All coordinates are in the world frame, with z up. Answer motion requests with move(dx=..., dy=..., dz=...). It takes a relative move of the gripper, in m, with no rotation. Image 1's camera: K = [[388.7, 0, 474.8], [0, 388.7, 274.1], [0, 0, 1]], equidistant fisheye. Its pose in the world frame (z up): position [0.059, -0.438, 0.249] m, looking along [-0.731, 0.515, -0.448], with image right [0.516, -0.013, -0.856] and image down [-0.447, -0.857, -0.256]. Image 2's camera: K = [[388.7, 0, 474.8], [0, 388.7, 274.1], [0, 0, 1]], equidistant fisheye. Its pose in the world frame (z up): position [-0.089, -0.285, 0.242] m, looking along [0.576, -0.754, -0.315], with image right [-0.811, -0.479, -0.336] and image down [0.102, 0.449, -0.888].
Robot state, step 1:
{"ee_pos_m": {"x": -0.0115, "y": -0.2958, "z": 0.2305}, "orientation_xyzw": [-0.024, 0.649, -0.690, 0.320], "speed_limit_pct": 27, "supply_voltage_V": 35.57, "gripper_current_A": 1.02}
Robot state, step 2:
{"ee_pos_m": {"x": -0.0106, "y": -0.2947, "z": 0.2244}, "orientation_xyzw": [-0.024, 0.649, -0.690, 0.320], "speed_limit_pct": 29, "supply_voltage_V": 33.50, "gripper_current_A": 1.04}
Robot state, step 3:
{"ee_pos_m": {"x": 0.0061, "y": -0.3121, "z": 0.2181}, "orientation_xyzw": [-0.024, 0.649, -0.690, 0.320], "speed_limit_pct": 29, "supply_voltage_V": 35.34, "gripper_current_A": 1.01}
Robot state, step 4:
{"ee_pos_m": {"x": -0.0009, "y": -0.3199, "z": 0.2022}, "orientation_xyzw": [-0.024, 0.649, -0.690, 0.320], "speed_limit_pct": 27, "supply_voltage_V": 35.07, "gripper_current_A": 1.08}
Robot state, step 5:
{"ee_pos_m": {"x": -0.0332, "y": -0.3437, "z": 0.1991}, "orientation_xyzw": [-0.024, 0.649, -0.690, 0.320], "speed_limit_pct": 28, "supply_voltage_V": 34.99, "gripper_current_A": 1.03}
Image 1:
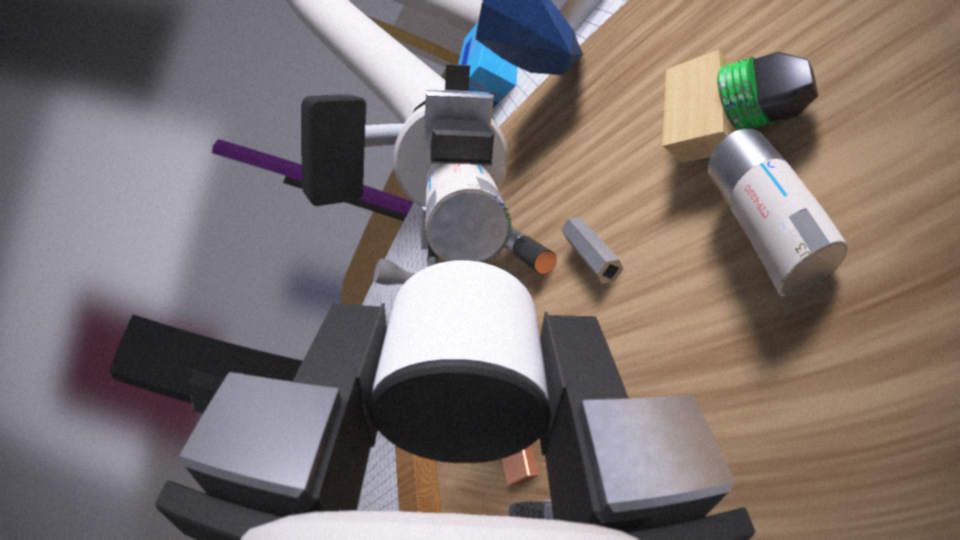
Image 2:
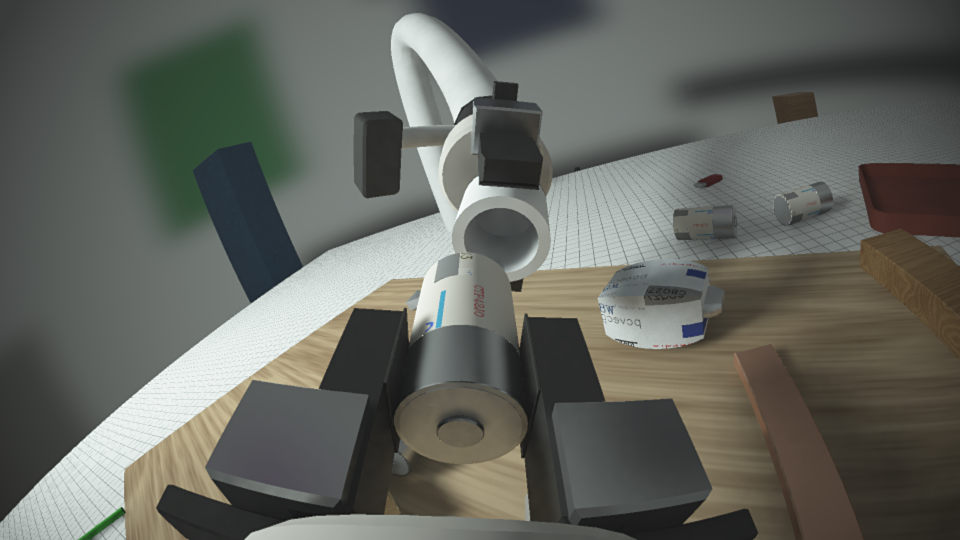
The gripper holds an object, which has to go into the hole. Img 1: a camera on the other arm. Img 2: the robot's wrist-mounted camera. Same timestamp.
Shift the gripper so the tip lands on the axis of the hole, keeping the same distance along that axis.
move(dx=-0.0069, dy=-0.0032, dz=-0.0034)

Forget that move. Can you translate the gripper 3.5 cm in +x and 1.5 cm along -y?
move(dx=0.0350, dy=-0.0150, dz=0.0000)
